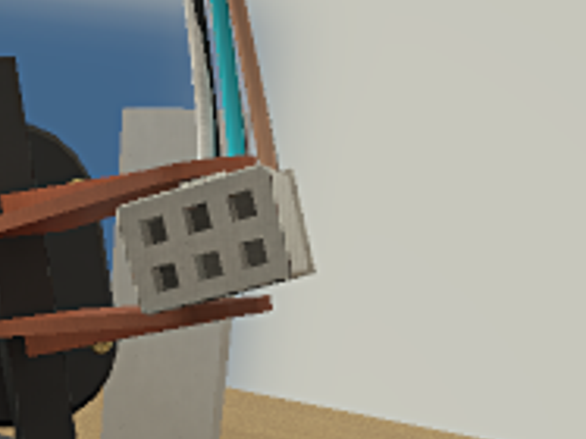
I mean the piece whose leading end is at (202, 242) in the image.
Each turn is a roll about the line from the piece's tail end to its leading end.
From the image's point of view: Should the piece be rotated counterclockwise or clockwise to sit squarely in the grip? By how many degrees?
7° clockwise

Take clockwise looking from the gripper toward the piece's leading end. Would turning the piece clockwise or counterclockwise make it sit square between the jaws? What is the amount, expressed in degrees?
7° counterclockwise

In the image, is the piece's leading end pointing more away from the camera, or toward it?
Toward
